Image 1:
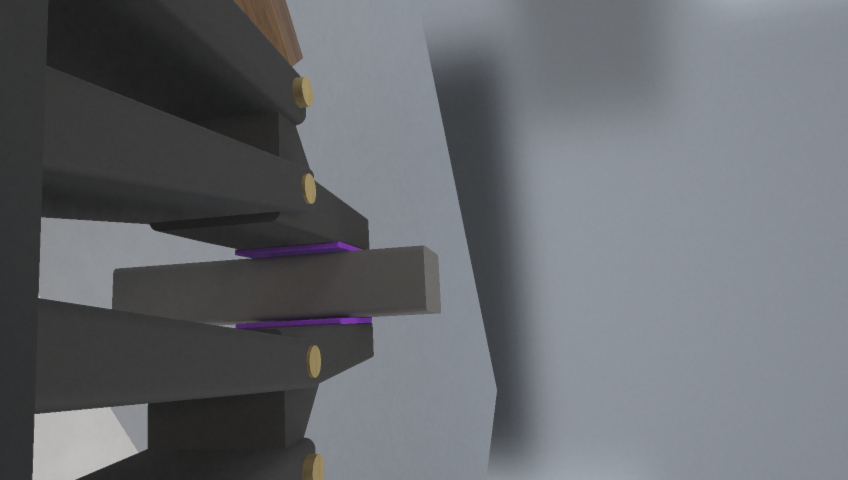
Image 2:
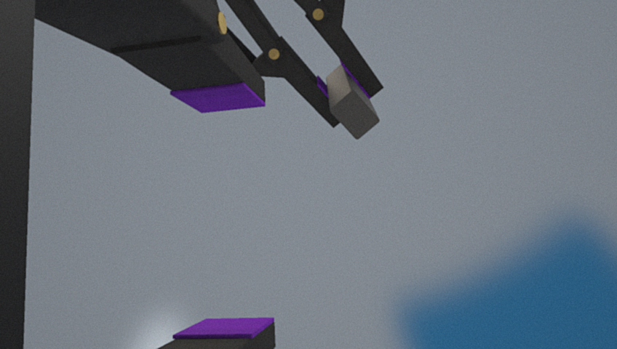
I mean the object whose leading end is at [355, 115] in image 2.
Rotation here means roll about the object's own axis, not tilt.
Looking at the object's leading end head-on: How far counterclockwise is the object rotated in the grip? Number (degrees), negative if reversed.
2
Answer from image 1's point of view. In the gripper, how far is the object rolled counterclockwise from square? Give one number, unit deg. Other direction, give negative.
-2
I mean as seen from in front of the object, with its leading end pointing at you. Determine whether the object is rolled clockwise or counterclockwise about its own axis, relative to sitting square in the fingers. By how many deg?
counterclockwise, 2°
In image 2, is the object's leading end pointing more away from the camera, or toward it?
toward
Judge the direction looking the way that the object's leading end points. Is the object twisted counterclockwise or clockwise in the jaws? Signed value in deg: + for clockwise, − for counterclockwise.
2
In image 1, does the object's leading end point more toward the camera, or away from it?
away
